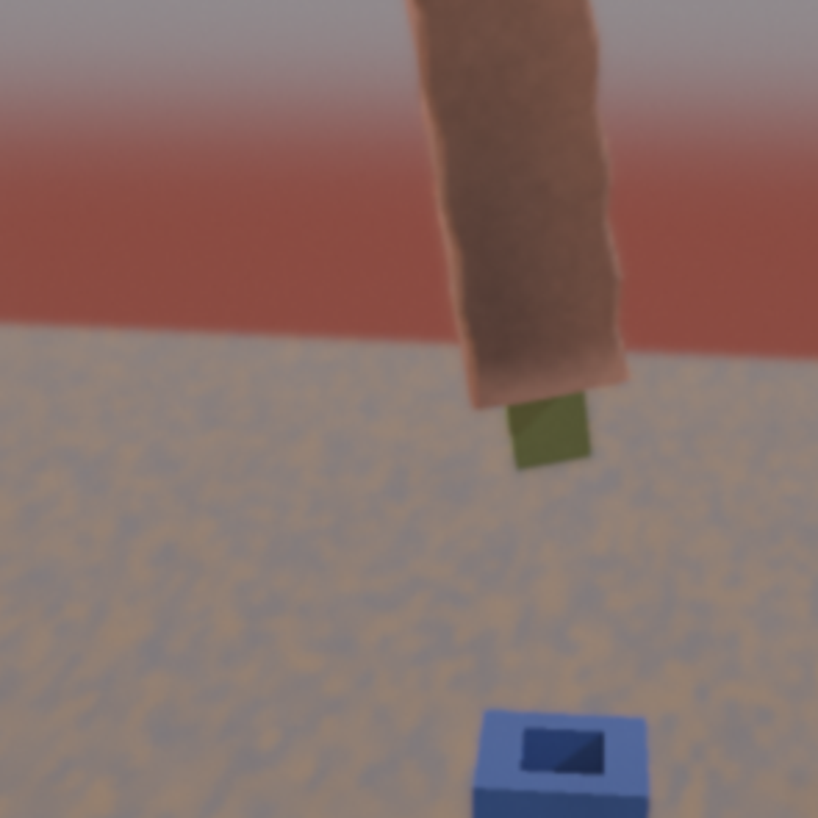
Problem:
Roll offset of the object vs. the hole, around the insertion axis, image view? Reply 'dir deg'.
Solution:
ccw 8
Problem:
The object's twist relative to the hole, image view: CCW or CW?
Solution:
CCW
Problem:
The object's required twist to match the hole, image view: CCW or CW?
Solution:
CW
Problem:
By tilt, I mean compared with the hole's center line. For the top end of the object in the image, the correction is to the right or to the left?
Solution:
right
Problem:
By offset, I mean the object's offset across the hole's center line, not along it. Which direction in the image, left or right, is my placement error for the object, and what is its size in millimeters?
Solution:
Left, 2.3 mm
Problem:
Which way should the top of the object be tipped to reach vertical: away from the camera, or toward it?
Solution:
away
